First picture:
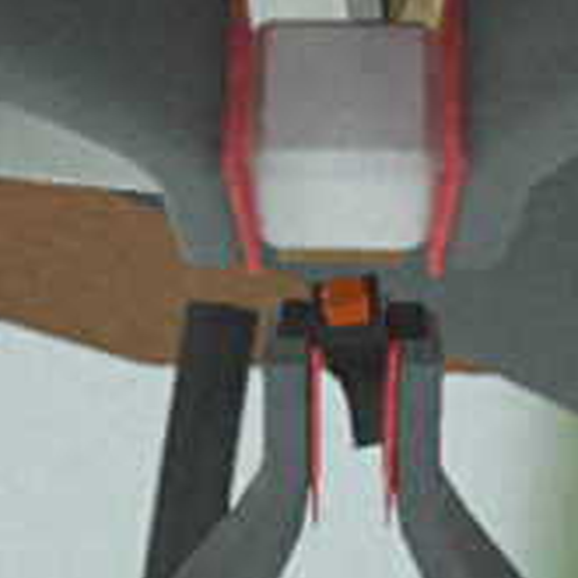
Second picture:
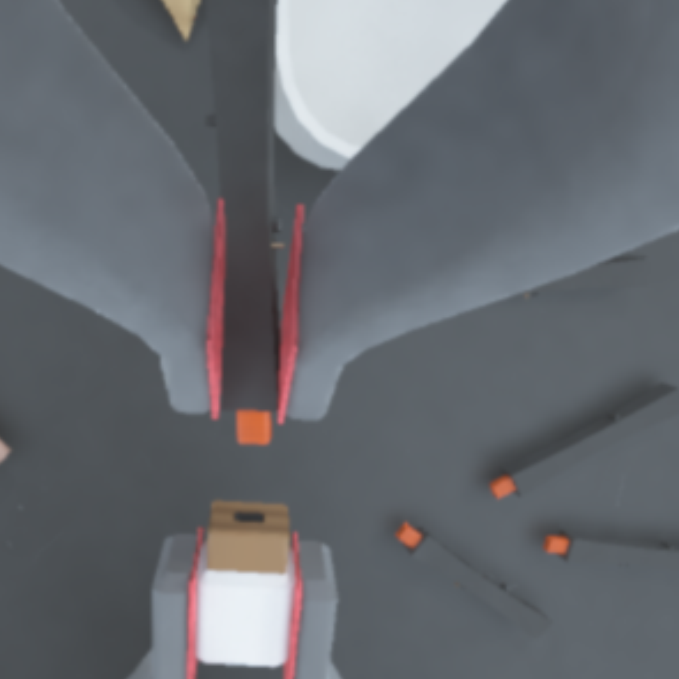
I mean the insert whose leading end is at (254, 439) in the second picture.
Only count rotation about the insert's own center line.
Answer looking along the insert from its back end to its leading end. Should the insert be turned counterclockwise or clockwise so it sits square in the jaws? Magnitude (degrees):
Counterclockwise, 8°

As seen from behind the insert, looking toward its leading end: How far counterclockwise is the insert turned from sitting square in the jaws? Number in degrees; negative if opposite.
-8
